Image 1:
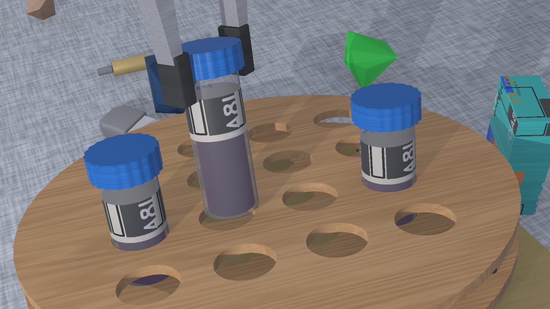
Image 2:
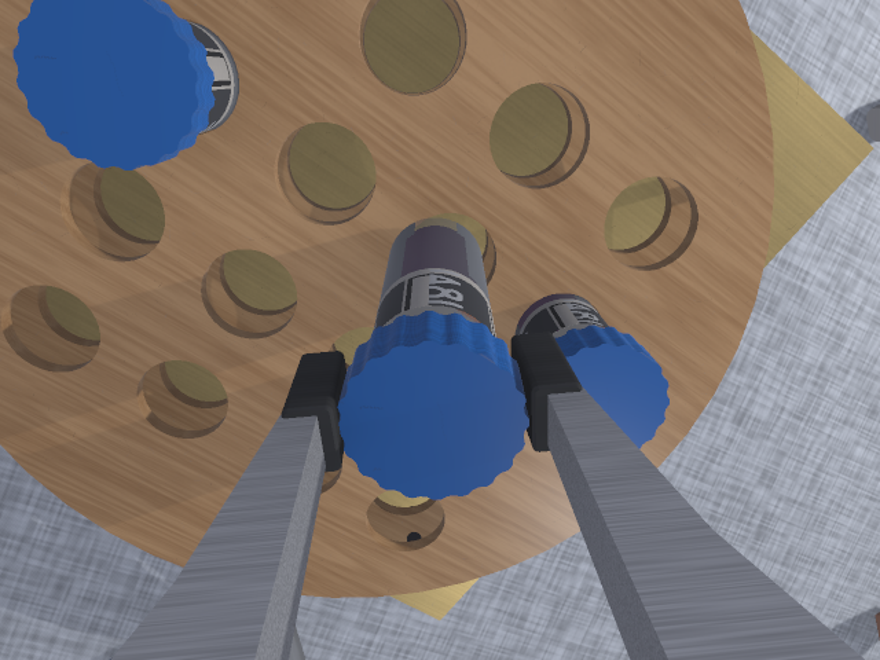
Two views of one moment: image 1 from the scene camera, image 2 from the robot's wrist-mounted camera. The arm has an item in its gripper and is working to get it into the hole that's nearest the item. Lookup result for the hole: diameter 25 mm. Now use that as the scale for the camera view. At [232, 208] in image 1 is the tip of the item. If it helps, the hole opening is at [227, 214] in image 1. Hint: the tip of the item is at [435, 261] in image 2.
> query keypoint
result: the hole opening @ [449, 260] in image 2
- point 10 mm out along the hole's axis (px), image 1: [223, 195]
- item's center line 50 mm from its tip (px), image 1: [213, 100]
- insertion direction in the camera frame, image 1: [0.11, 0.89, 0.44]
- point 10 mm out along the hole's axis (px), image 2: [452, 271]
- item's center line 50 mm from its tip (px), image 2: [434, 353]
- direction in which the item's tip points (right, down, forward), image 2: [0.00, -0.46, 0.89]
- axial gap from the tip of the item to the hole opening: 1.2 mm
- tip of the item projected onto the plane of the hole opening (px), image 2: [435, 260]
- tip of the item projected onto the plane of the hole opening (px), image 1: [232, 211]
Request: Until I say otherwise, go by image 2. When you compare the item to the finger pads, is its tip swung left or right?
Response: right
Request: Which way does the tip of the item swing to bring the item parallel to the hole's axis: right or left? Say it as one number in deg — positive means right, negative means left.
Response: -4
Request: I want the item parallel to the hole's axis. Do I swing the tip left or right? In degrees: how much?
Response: left, 4°
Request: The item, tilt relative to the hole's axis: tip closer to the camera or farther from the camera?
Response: closer
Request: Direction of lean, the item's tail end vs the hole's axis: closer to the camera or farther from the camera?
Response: farther
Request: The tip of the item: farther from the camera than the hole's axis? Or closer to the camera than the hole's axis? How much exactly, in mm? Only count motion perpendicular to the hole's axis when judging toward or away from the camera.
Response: closer, 0.8 mm
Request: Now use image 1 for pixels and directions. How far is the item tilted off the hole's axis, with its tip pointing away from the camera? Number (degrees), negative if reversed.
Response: -6
